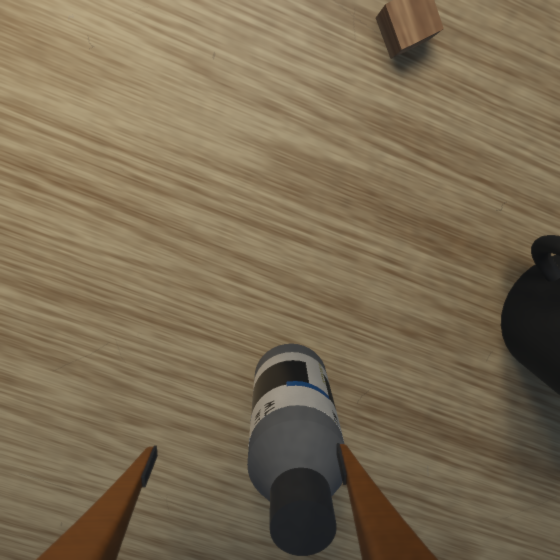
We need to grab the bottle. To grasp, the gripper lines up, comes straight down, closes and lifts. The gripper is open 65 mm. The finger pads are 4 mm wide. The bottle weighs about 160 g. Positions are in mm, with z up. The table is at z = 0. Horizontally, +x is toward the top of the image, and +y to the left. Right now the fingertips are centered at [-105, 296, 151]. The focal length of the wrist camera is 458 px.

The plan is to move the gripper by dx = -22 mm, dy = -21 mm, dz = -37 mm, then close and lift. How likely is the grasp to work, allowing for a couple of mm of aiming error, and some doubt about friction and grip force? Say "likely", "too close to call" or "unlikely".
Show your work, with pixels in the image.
Open fingertips: [227, 441] and [370, 439]
Their height above the table: 113 mm
Way in: clear.
Between the pads: nothing. They close 8 mm to the side of it.
Answer: unlikely

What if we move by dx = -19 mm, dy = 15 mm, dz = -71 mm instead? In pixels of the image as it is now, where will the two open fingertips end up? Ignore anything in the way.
[164, 399] and [289, 398]

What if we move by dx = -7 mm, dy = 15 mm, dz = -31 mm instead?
[141, 420] and [292, 418]
